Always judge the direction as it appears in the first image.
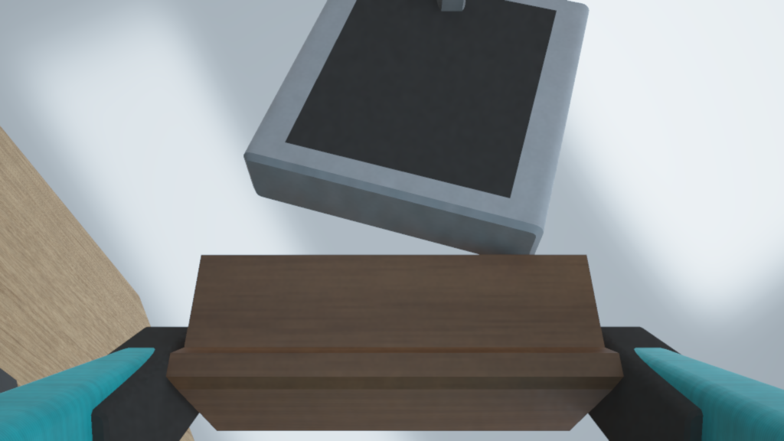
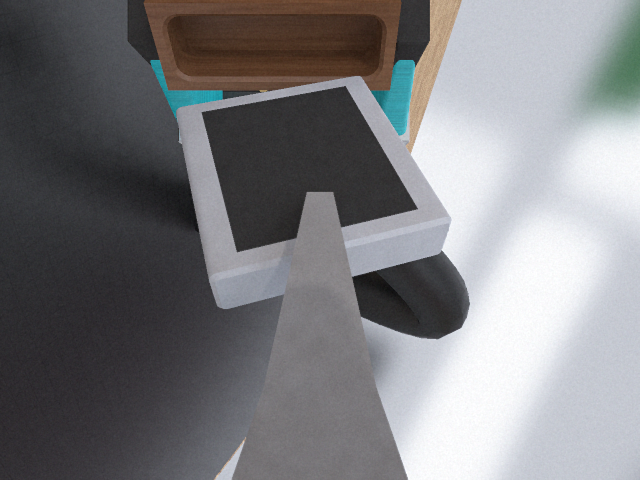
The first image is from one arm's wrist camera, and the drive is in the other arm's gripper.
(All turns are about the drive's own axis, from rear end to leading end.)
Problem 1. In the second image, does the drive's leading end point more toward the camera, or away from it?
away
